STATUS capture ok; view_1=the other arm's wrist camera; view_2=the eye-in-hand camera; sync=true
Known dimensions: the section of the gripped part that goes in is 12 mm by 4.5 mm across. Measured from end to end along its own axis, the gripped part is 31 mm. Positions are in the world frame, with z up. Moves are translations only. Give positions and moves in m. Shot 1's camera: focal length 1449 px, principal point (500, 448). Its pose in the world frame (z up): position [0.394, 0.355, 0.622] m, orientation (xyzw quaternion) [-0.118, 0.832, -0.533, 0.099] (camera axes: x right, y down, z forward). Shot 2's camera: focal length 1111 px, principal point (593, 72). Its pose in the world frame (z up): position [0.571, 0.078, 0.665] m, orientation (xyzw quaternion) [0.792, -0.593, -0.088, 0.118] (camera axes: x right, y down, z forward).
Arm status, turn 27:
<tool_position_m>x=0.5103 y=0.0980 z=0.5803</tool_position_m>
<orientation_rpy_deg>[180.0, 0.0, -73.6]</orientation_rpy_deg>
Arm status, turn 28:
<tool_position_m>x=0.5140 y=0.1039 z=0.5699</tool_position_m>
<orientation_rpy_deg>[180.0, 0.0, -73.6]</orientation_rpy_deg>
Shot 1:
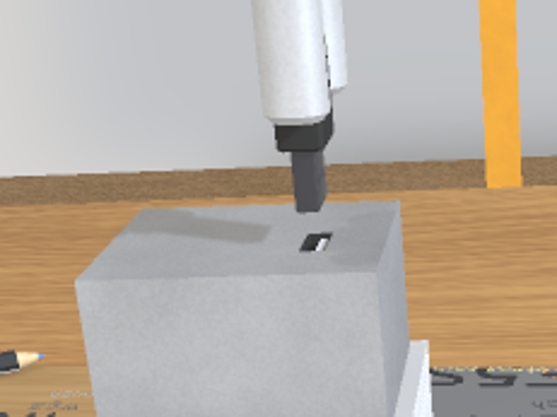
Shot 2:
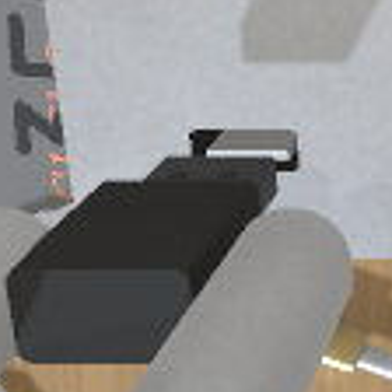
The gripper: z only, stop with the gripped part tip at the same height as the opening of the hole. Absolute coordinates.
x=0.5140 y=0.1039 z=0.5624

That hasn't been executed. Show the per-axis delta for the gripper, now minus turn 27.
x=0.0037 y=0.0059 z=-0.0104

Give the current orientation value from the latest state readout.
[180.0, 0.0, -73.6]
